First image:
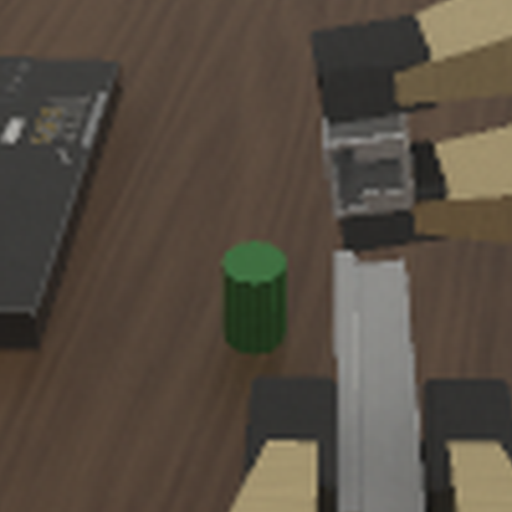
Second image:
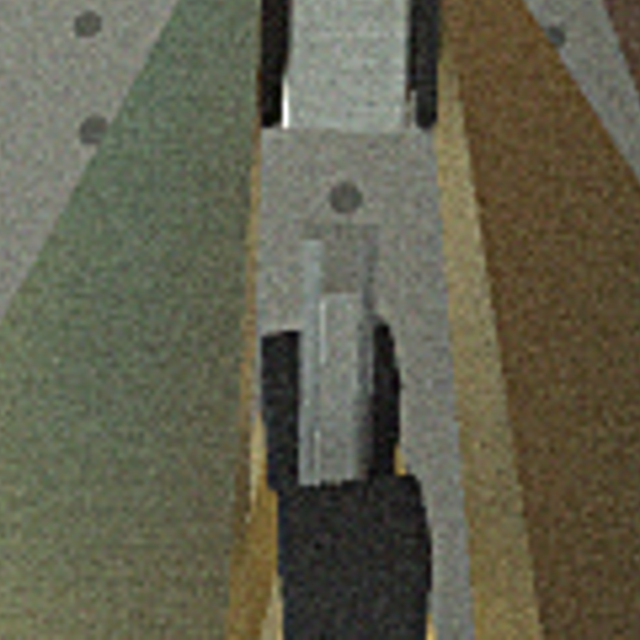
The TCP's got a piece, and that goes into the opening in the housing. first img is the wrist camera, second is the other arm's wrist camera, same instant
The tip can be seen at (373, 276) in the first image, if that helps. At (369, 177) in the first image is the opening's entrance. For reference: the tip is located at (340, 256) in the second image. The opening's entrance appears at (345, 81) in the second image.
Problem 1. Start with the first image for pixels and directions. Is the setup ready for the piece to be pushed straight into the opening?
Yes. It's lined up and straight, so guide it straight in.
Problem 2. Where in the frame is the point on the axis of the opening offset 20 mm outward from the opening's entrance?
(371, 247)
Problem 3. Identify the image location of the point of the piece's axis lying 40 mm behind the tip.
(382, 479)
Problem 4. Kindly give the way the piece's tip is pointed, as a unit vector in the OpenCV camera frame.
[0.02, -0.31, 0.95]
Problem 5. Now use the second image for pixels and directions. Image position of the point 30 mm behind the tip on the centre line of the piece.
(335, 427)
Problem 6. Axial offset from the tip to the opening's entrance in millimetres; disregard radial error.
27.4 mm
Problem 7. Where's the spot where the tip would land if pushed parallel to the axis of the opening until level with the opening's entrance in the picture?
(344, 81)
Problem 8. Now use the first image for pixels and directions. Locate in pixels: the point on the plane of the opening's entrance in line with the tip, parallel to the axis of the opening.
(369, 177)
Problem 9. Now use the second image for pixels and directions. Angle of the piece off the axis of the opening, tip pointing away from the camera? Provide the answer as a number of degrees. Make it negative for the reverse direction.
0.3
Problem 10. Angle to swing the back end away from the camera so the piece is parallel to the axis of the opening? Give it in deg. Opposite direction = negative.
0.3
